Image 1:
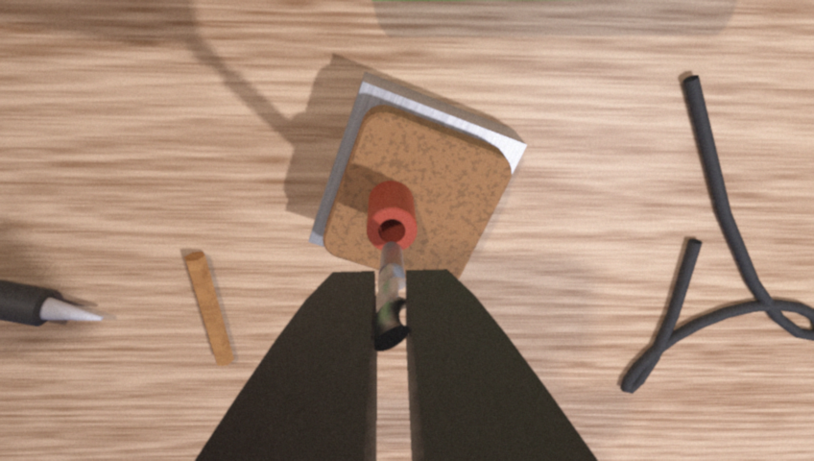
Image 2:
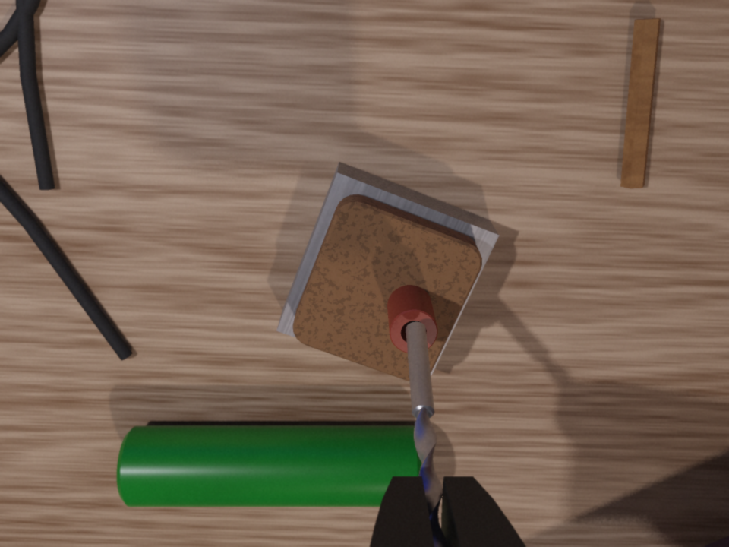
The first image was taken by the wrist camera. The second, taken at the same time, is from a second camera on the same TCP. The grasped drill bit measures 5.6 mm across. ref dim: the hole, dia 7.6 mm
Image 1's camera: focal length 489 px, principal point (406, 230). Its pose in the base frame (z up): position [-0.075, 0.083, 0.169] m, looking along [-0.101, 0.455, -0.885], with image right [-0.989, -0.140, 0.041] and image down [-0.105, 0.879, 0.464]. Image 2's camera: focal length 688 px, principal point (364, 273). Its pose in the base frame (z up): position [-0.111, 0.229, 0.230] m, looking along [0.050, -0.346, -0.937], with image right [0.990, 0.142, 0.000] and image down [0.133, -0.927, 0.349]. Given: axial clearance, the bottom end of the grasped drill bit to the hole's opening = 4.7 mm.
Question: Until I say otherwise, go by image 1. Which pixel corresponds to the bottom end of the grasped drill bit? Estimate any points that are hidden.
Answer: (391, 251)

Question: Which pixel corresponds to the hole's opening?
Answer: (391, 231)

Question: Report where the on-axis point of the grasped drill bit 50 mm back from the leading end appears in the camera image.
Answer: (391, 302)

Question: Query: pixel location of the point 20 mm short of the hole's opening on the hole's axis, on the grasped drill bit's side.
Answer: (393, 269)

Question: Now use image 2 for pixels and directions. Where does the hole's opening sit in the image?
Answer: (413, 332)

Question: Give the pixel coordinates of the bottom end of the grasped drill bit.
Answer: (415, 327)

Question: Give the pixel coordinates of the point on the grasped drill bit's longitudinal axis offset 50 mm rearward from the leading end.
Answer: (429, 483)

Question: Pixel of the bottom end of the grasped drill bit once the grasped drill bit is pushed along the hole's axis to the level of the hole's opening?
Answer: (414, 320)

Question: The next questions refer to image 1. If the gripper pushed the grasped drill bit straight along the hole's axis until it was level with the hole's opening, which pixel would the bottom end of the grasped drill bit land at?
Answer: (391, 243)

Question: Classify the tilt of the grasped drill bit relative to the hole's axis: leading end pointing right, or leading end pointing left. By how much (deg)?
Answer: 0°

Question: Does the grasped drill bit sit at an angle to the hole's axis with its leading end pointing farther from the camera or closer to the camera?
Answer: Farther

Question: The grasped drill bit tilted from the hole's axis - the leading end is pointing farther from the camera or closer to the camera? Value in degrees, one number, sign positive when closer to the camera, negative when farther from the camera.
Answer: -20

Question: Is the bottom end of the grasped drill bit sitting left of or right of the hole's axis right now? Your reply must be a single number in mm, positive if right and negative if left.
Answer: -0.2

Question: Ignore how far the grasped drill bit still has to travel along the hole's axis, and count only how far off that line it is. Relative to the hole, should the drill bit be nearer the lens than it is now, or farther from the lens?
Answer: Nearer

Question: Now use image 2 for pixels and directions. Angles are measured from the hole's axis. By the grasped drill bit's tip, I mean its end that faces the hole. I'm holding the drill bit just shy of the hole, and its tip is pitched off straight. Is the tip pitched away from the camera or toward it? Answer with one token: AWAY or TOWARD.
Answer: TOWARD
